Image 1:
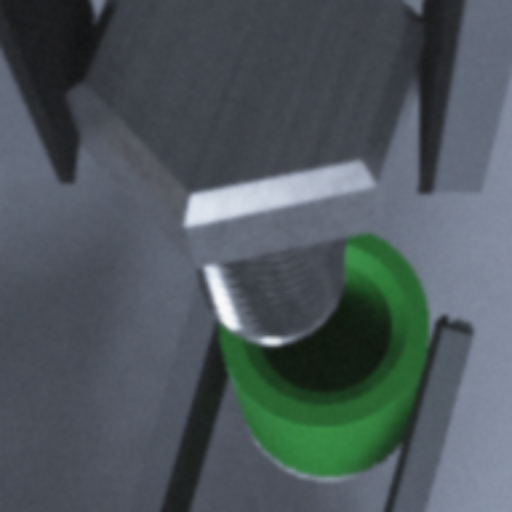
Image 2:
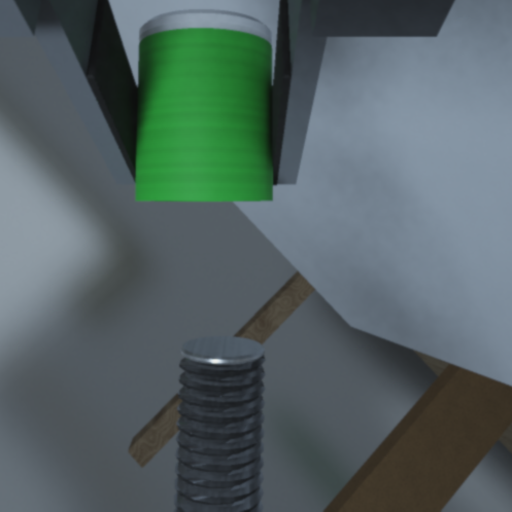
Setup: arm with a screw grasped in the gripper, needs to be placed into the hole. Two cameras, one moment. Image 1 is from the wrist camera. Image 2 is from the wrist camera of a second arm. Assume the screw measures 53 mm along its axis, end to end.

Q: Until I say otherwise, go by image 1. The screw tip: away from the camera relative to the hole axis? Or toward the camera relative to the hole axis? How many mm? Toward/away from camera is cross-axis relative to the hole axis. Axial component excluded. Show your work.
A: Image 1: tip at (273, 276), hole at (324, 321)
Image 2: tip at (222, 345), hole at (204, 201)
Let g be the gap along the axis, d the offset away from image 1's camera, and s the offset to the right in image 1
s ≈ -5.3 mm
In image 1 it looks 5.4 mm out along the axis: 0.3 g + 0.95 d + 0.05 s = 5.4
In image 2 it looks 26.3 mm out along the axis: 1.0 g = 26.3
Solving: g = 26.3 mm, d = -2.3 mm
Answer: toward, 2.3 mm
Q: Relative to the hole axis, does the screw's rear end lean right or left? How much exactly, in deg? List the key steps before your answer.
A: Tip at (273, 276)
50 mm back along its center line: (250, 70)
If it were straight, that would be at (234, 68)
The difference has a component of 15.5 px right
At about 12.8 px/mm, that's 15.5 / 12.8 = 1.2 mm
Its rear end leans asin(1.2 / 50) = 1° that way, so its tip points left
Answer: right, 1 degree
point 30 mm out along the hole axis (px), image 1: (317, 239)
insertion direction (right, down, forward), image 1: [-0.02, 0.45, 0.89]
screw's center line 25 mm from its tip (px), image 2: (218, 490)
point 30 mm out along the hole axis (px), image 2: (203, 359)
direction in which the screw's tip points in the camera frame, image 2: [0.02, -0.99, 0.11]
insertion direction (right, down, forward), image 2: [0.00, -0.99, 0.11]
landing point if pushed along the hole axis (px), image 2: (223, 200)
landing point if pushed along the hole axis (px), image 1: (285, 344)
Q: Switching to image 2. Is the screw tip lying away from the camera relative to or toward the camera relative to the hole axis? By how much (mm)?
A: toward, 4.5 mm
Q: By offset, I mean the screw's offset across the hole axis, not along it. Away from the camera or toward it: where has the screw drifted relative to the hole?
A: Toward it
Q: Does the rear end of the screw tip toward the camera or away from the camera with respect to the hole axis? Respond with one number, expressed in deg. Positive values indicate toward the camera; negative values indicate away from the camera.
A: 0
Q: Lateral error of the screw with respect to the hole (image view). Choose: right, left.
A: Right
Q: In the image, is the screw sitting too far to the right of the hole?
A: Yes
